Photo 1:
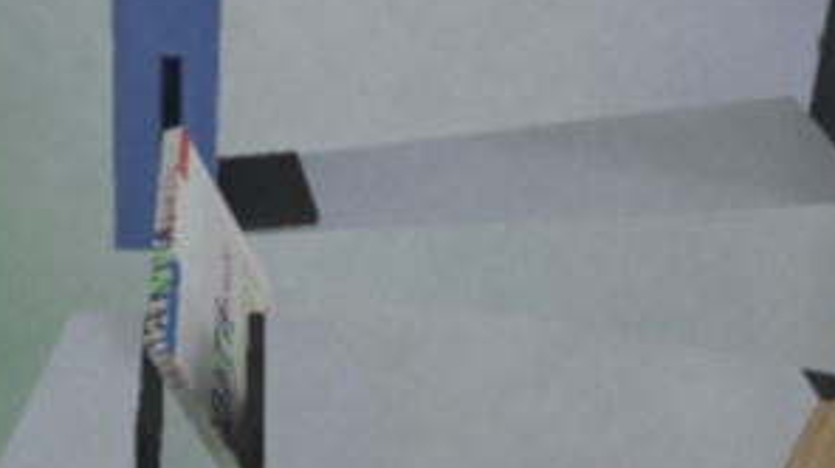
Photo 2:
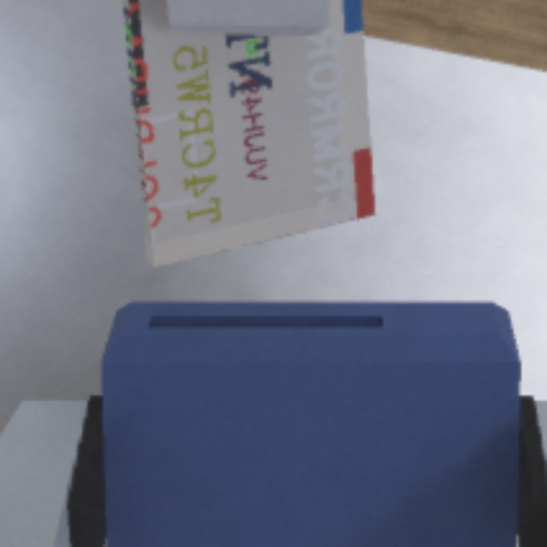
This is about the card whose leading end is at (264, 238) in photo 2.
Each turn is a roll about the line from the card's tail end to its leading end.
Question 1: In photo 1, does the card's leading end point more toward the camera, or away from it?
away
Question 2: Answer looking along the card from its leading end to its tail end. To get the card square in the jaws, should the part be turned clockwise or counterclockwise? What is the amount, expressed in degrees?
counterclockwise, 25 degrees
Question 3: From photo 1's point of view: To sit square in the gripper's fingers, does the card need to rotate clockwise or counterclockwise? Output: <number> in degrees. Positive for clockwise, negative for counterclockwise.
25
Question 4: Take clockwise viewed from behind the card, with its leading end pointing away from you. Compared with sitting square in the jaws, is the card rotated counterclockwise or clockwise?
counterclockwise
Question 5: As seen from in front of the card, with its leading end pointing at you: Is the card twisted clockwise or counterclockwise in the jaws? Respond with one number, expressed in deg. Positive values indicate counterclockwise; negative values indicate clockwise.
-25
